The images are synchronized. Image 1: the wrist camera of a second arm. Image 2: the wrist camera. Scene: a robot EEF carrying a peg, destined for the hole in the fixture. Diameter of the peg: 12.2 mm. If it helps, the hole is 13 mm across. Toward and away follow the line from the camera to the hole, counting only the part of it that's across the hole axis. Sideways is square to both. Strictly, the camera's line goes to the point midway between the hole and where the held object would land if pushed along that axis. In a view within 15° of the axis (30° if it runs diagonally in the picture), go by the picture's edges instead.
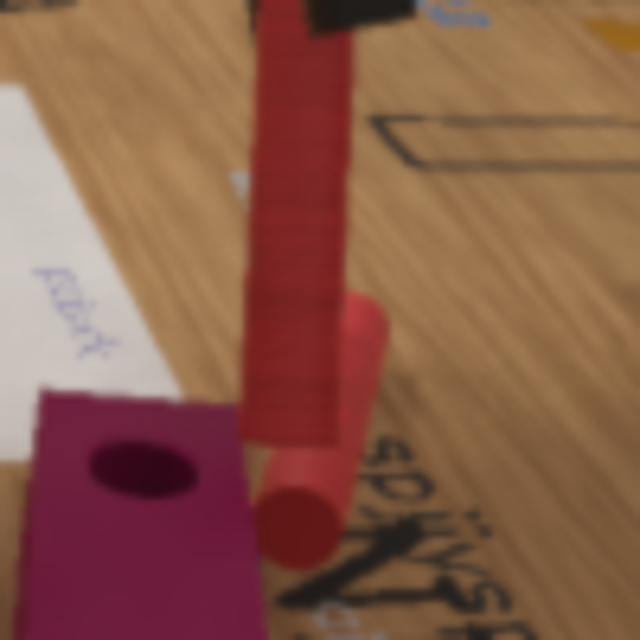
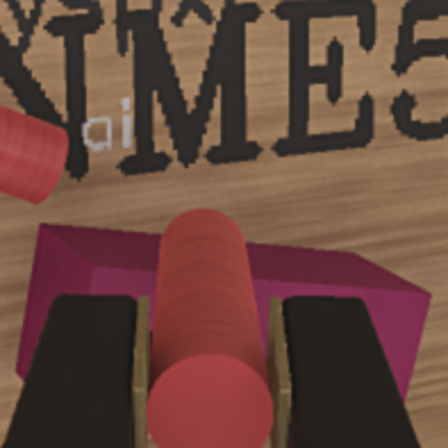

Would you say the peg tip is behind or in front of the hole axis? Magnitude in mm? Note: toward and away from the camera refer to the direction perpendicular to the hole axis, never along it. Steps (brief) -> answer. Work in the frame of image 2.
Image 2: tip at (202, 250), hole at (184, 354)
Image 1: tip at (287, 443), hole at (143, 466)
Let g be the gap along the axis, d the offset away from image 2's camera, and s the offset downward in image 2
s ≈ -13.7 mm
In image 2 it looks -7.4 mm out along the axis: 0.54 g + 0.84 d + 0.06 s = -7.4
In image 1 it looks 4.6 mm out along the axis: 0.87 g - 0.46 d + 0.19 s = 4.6
Solving: g = 3.1 mm, d = -9.8 mm
Answer: In front, 9.8 mm
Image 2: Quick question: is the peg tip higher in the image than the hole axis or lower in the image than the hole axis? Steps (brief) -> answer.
Tip at (202, 250), hole at (184, 354)
Gap along the axis ≈ 3.2 mm
Pushed straight in, it lands at (193, 244)
Its miss has a component of 94.3 px toward the top of the picture
Scale that way ≈ 6.88 px/mm
Offset = 94.3 / 6.88 = 13.7 mm
Answer: Higher
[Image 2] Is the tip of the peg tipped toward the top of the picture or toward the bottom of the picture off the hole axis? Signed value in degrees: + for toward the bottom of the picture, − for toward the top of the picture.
-14
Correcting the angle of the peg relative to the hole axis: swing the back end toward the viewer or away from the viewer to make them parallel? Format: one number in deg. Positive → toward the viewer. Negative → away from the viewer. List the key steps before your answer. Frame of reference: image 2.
Tip at (202, 250)
50 mm back along its center line: (208, 375)
If it were straight, that would be at (401, 376)
The difference has a component of 129.6 px toward the viewer
At about 7.51 px/mm, that's 129.6 / 7.51 = 17.3 mm
Its back end leans asin(17.3 / 50) = 20° that way, so its tip points away from the viewer
Answer: -20
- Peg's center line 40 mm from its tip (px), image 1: (303, 105)
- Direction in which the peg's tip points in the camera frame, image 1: [-0.04, 0.98, -0.17]
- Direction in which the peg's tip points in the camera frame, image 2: [0.01, -0.29, 0.96]
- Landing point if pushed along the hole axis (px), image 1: (283, 467)
